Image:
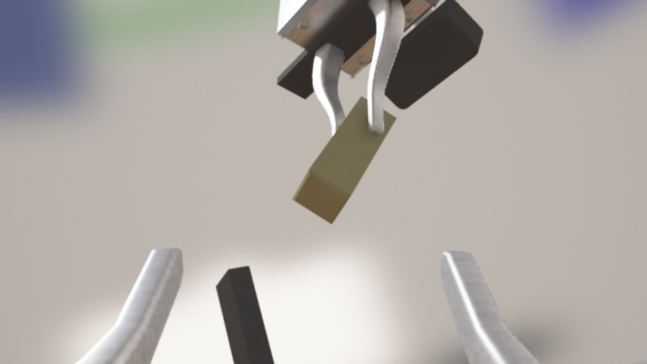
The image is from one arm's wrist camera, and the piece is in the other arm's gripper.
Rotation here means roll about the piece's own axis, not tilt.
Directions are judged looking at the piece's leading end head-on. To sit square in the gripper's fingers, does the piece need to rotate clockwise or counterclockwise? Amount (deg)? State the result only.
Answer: clockwise, 16.3°
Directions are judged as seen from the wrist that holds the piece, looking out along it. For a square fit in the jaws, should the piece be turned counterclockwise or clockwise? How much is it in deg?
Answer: counterclockwise, 16.3°
